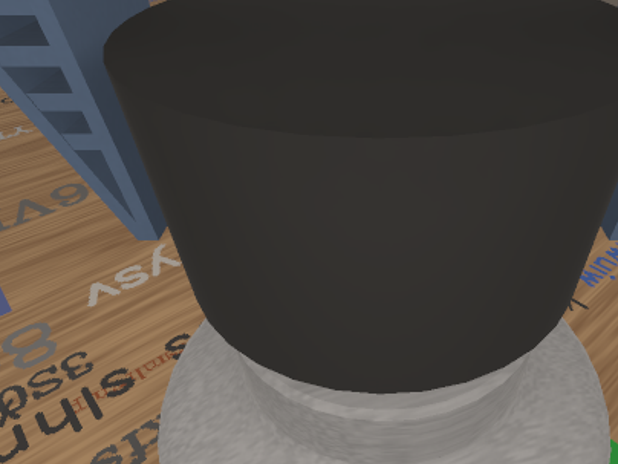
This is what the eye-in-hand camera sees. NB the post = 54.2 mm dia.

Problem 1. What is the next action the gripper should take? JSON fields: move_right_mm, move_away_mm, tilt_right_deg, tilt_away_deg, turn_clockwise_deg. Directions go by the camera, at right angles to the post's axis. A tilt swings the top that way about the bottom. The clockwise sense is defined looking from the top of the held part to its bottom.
{"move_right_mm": 0.1, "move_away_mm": 0.0, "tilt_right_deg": 0, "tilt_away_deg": 0, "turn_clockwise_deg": 0}
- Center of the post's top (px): (384, 280)
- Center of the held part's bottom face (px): (383, 237)
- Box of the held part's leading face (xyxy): [193, 150, 575, 394]
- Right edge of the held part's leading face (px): (567, 237)
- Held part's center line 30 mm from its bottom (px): (384, 34)
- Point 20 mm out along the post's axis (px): (384, 179)
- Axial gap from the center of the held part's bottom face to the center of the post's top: 9 mm
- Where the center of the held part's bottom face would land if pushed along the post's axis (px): (383, 279)
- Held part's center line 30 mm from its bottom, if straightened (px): (384, 34)
